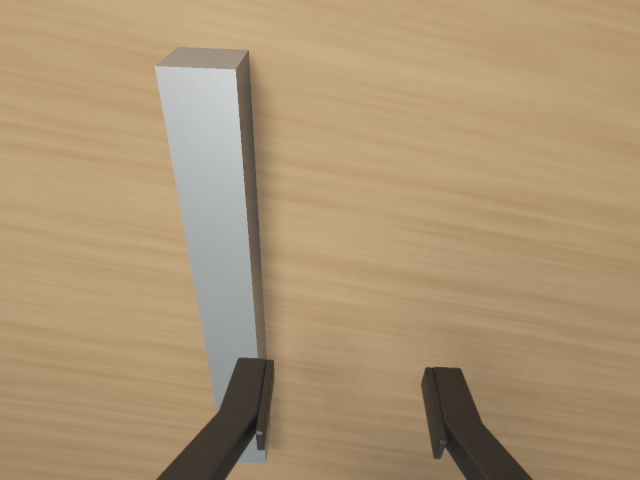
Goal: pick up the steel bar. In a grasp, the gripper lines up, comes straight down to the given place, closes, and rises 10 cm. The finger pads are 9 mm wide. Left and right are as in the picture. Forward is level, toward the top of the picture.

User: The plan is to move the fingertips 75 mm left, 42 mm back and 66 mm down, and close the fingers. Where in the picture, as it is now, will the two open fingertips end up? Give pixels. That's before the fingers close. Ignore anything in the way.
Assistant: (147, 310) and (243, 315)

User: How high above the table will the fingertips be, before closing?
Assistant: 15 mm

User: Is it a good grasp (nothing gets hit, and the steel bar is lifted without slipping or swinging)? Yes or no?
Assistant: No
